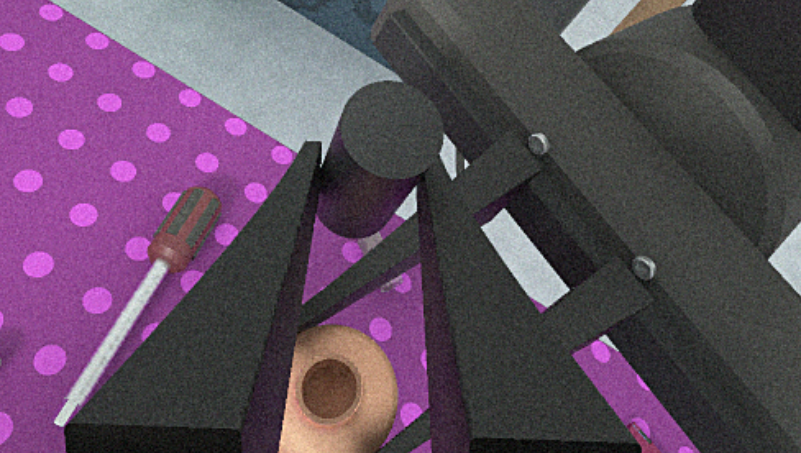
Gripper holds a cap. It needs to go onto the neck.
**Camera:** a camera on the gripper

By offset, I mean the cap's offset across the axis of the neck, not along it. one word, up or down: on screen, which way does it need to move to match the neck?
down
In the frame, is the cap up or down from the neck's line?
It's up from the line in the frame.
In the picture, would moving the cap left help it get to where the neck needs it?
Yes
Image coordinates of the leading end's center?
[353, 198]
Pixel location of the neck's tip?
[329, 388]
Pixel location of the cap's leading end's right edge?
[394, 200]
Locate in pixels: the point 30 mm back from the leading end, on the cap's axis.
[391, 131]
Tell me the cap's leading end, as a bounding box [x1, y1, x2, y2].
[312, 159, 394, 239]
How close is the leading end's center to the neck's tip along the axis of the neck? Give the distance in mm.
Unclear when looking along the axis: probably 0 to 11 mm. A side view would help.
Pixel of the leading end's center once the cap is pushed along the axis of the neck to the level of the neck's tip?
[353, 200]
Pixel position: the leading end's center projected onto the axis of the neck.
[329, 387]
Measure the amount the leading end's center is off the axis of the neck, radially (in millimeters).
29.5 mm
